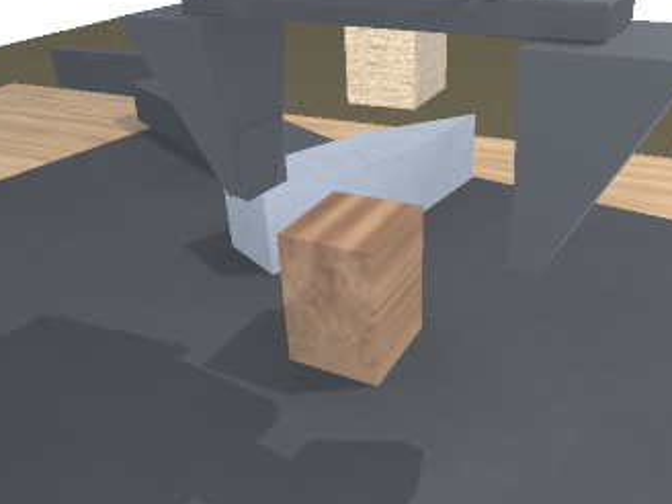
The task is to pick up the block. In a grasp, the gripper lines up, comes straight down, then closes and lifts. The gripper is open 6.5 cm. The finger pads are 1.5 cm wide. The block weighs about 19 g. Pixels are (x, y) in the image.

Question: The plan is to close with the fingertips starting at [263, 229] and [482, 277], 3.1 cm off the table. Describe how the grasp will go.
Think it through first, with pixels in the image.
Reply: Way in: clear.
The fingers overlap it by 0.9 cm from their tips.
Width at the pads: 2.7 cm
Once gripped, the pads press on it head-on.
Weight: about 19 g
Center of mass: [354, 284], 0.0 cm horizontally from the middle of where it's gripped
The pads can hold that.
Answer: It's held firmly, and lifts cleanly.
